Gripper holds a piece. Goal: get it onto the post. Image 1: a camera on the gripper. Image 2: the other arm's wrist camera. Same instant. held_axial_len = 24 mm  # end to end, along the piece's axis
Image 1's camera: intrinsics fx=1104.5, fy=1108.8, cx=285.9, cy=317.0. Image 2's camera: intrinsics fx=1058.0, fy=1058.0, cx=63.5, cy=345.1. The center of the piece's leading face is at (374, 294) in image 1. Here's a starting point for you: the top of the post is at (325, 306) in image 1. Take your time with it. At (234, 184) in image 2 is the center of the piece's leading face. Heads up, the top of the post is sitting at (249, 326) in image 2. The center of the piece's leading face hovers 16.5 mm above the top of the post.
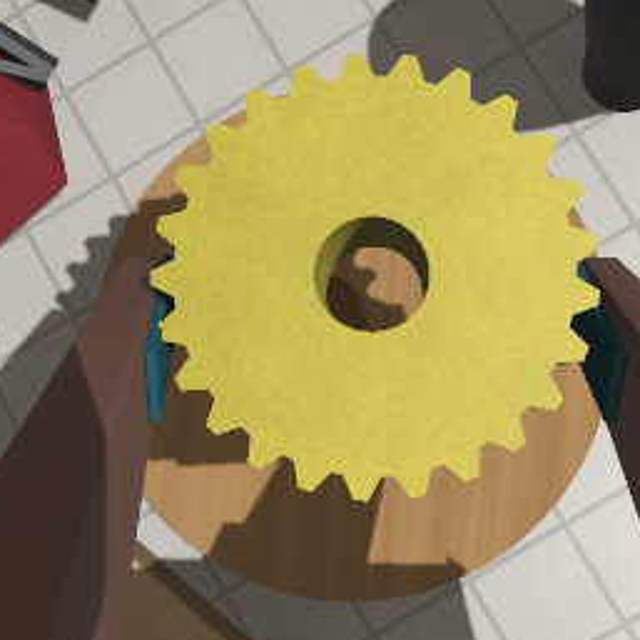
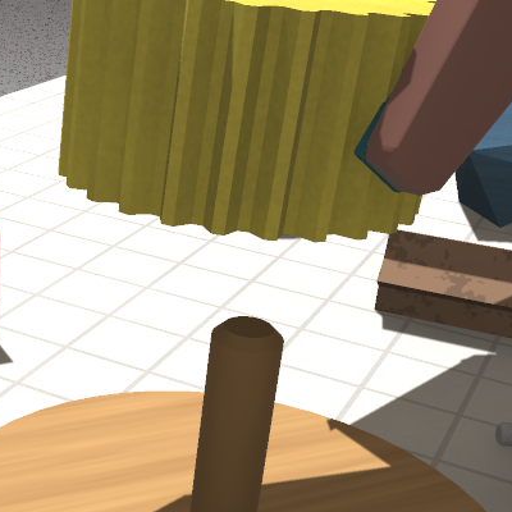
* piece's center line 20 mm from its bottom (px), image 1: (371, 277)
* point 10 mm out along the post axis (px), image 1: (319, 296)
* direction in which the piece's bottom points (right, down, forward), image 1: [0.09, 0.07, 0.99]
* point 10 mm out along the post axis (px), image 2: (259, 253)
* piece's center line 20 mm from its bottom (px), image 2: (259, 20)
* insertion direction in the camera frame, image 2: [-0.05, 0.89, 0.45]
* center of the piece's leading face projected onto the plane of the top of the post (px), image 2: (220, 304)
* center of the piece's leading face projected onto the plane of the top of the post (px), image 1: (378, 311)
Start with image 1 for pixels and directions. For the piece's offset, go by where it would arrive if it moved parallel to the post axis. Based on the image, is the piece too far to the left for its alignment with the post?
No
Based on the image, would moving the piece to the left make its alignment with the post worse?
No
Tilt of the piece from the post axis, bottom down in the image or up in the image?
up
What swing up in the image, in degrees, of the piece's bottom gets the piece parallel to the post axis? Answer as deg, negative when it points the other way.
-3
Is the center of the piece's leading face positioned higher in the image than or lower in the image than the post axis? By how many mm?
lower, 0.8 mm
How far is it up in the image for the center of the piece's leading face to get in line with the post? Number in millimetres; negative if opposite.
+0.8
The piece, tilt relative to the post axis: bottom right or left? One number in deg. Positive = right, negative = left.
-1
